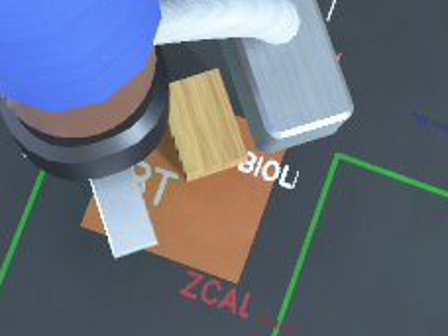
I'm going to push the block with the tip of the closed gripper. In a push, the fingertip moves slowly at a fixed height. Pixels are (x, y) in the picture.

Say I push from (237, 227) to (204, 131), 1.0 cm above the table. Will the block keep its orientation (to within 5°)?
Yes.
